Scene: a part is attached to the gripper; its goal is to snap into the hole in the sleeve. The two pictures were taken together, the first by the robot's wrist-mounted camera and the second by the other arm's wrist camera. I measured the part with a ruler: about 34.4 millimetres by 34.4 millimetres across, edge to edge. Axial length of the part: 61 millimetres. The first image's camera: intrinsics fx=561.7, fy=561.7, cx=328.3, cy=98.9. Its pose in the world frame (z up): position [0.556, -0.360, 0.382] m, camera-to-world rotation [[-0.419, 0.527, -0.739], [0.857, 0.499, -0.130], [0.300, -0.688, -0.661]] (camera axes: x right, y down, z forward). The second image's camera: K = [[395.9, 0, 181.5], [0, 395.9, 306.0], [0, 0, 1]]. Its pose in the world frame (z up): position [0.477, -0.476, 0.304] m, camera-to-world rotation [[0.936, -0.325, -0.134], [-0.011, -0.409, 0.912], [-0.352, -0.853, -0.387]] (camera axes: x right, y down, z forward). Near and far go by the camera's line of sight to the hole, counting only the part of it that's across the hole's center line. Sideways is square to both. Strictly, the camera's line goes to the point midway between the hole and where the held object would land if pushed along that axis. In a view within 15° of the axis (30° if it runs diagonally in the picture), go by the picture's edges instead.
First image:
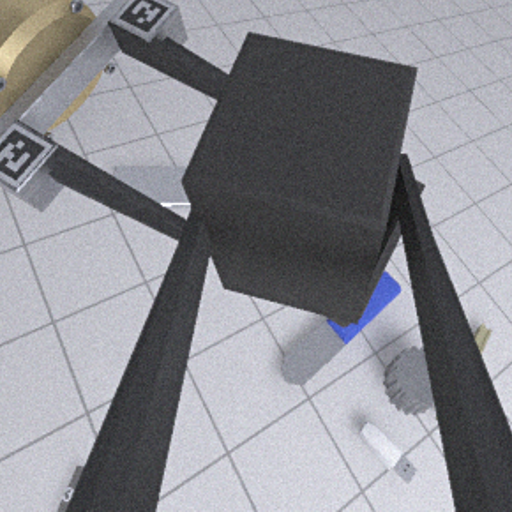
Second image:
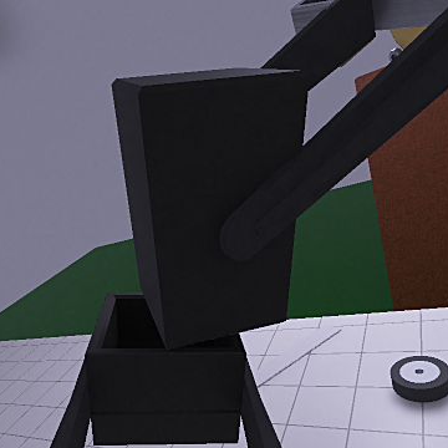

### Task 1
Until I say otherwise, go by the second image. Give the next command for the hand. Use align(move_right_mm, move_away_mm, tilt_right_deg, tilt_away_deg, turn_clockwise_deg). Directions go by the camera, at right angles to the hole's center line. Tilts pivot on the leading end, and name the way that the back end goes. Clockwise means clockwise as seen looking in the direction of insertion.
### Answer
align(-12.4, -0.3, 4, 9, 14)
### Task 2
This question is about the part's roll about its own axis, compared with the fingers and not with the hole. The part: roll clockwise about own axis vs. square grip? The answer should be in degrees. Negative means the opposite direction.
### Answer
+15
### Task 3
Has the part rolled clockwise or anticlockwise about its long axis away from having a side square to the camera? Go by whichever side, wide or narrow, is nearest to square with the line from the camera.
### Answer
anticlockwise
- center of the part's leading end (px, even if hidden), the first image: (307, 243)
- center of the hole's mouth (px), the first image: (329, 209)
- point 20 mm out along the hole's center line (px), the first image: (339, 187)
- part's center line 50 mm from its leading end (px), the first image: (308, 147)
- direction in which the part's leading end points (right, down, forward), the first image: [-0.03, 0.58, 0.82]
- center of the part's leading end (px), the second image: (207, 306)
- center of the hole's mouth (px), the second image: (166, 317)
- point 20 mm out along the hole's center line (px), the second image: (166, 255)
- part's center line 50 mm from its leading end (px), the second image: (200, 128)
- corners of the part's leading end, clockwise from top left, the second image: (144, 291), (235, 272), (280, 323), (169, 349)
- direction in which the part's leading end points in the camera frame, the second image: [0.07, 0.84, 0.54]
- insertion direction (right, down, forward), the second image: [-0.01, 0.91, 0.41]
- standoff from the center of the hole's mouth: 4.2 mm
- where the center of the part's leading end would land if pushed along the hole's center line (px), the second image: (206, 318)
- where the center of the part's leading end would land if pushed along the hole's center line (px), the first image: (306, 246)
